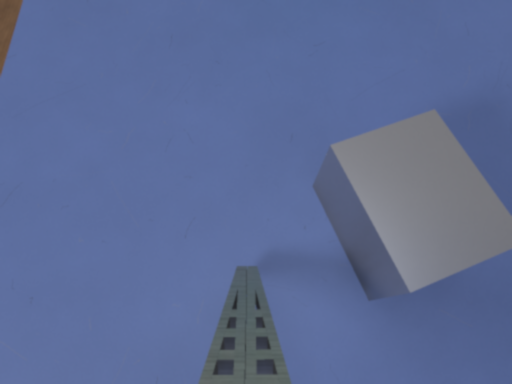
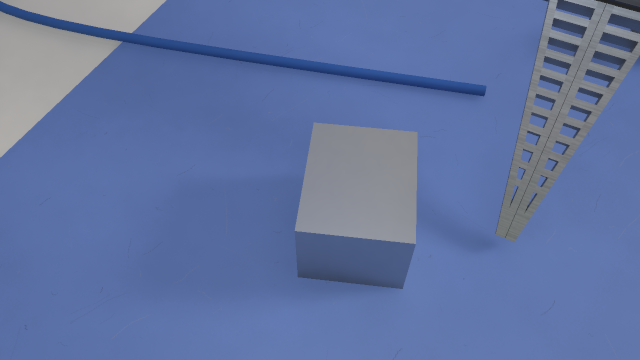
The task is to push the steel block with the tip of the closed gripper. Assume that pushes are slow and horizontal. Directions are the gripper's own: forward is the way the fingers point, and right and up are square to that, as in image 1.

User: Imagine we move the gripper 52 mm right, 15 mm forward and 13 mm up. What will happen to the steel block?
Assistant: It slides along with almost no turn.

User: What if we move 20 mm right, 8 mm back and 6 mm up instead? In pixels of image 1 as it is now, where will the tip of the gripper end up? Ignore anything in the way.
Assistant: [296, 273]
